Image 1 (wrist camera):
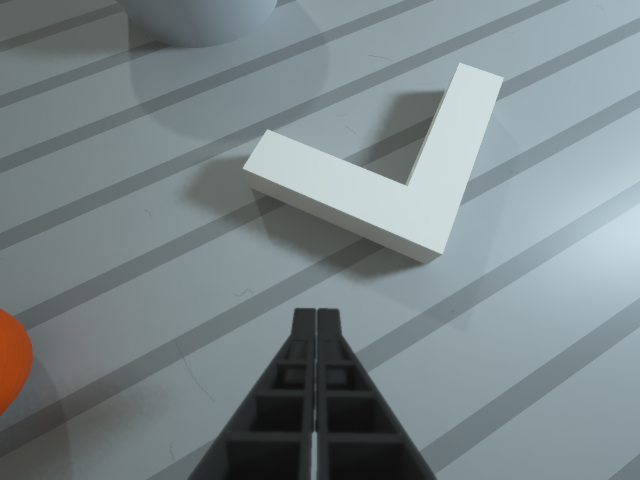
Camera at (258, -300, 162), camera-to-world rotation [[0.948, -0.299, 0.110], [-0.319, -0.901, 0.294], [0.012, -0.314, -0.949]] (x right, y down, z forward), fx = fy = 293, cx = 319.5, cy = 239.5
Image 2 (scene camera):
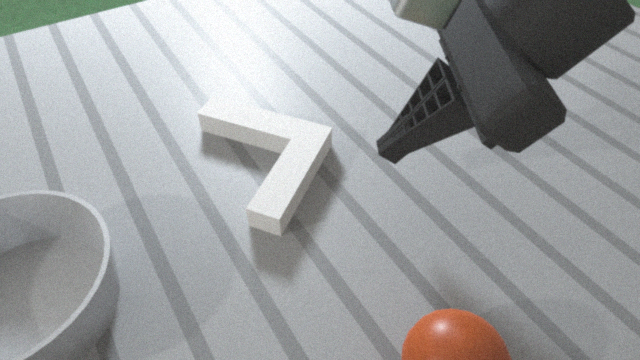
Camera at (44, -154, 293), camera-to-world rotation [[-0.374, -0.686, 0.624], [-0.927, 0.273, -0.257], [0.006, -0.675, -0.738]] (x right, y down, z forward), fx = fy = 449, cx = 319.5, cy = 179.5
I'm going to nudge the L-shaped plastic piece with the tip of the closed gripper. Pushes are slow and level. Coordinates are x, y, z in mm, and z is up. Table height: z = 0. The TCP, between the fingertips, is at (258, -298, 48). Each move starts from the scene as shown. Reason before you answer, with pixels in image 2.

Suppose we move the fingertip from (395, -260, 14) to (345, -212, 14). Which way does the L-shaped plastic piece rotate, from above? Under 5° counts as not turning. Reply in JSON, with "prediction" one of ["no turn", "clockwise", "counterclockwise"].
Center of mass: (272, 150)
Path: (284, 99) to (253, 142)
Looking along the push, its line passes 20 mm right of the center of mass.
Pushing on the right turns it counterclockwise.
Answer: {"prediction": "counterclockwise"}

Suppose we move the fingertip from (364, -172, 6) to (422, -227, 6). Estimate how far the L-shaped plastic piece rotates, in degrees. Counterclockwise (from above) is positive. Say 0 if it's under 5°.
Center of mass: (272, 150)
Path: (205, 146) to (246, 97)
Looking along the push, its line passes 62 mm left of the center of mass.
Pushing on the left turns it clockwise.
Answer: -45

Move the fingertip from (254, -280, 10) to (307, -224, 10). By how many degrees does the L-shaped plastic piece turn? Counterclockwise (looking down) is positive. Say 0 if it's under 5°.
Center of mass: (272, 150)
Path: (363, 195) to (279, 170)
Looking along the push, its line passes 20 mm left of the center of mass.
Pushing on the left turns it clockwise.
Answer: -11

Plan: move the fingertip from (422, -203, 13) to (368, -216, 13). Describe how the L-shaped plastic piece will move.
Center of mass: (272, 150)
Path: (223, 97) to (250, 126)
Looking along the push, its line passes 1 mm right of the center of mass.
The fingertip meets that side 58° from head-on, so it slides along it, and the force ends up right of the center of mass.
That turns it counterclockwise.
Answer: It slides, and turns counterclockwise by about 20° (seen from above).

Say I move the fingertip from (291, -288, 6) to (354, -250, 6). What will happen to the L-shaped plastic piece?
Center of mass: (272, 150)
Path: (353, 166) to (289, 132)
Looking along the push, its line passes 32 mm right of the center of mass.
Pushing on the right turns it counterclockwise.
Answer: It slides, and turns counterclockwise by about 30° (seen from above).
